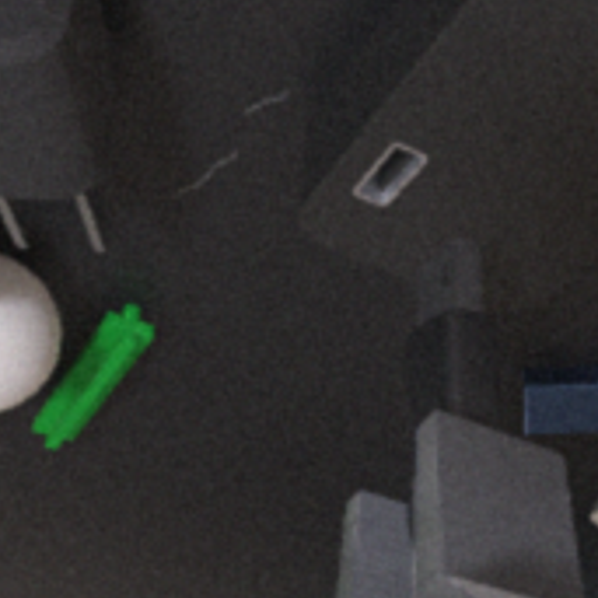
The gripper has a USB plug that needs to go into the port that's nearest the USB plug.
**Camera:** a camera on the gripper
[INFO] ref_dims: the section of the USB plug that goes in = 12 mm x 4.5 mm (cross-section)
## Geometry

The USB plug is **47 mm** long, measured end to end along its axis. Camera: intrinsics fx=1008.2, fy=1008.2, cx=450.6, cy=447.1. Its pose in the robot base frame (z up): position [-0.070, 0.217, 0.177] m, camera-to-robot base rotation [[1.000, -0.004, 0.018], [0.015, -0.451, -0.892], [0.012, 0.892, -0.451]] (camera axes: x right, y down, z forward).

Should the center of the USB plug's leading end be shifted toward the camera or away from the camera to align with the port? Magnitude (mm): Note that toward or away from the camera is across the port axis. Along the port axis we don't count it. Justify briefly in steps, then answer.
Tip at (448, 256), port at (389, 175)
Gap along the axis ≈ 15.1 mm
Pushed straight in, it lands at (447, 179)
Its miss has a component of 3.3 px away from the camera
Scale that way ≈ 4.33 px/mm
Offset = 3.3 / 4.33 = 0.8 mm
Final answer: Toward, 0.8 mm

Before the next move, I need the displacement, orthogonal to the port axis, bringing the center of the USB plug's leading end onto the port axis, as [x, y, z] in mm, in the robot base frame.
[-9.2, 0.9, 0.0]

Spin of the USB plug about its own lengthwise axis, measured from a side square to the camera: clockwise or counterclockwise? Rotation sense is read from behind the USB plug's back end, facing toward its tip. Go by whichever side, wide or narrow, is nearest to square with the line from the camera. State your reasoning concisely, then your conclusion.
Across its tip, its midline runs from (435, 252) to (461, 259)
Square to the camera, that would run from (433, 256) to (463, 255)
So it's rolled about 31° clockwise
Final answer: Clockwise

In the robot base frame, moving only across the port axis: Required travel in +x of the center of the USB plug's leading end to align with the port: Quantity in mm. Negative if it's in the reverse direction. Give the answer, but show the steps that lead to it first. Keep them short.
Move right ≈ -9.2 mm, along [1.00, -0.02, 0.00]
Move away from the camera ≈ -0.8 mm, along [-0.02, -1.00, 0.00]
x: -9.2 × 1.0 + -0.8 × -0.02 = -9.2 mm
Final answer: -9.2

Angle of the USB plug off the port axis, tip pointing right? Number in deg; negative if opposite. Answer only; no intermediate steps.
-1

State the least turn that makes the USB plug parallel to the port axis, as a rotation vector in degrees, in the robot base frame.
[-10, -1, 0]

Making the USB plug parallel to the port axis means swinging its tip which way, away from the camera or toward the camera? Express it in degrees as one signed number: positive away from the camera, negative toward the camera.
10

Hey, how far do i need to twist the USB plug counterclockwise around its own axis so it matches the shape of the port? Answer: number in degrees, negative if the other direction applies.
-4

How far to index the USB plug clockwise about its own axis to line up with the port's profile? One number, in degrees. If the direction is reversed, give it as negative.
4

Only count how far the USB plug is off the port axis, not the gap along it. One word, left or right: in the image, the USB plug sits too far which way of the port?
right

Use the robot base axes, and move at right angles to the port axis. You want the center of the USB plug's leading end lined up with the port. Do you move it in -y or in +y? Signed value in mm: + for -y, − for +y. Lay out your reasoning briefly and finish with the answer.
Move right ≈ -9.2 mm, along [1.00, -0.02, 0.00]
Move away from the camera ≈ -0.8 mm, along [-0.02, -1.00, 0.00]
y: -9.2 × -0.02 + -0.8 × -1.0 = 1.0 mm
Final answer: -1.0

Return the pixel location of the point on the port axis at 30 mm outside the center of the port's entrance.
(386, 334)

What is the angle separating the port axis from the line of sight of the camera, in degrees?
48 degrees

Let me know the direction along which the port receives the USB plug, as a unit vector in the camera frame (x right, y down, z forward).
[-0.01, -0.89, 0.45]

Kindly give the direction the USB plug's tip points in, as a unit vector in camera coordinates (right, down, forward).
[-0.02, -0.96, 0.29]

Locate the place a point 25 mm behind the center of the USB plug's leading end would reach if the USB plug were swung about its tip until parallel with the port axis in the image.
(450, 398)
